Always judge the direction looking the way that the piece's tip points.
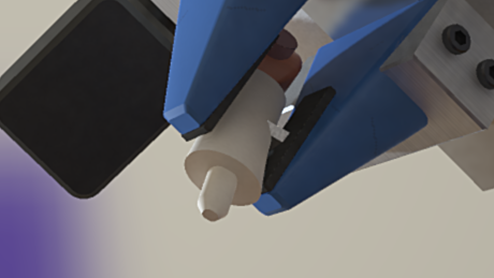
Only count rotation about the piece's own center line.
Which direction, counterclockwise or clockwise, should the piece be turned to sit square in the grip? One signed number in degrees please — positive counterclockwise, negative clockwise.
17
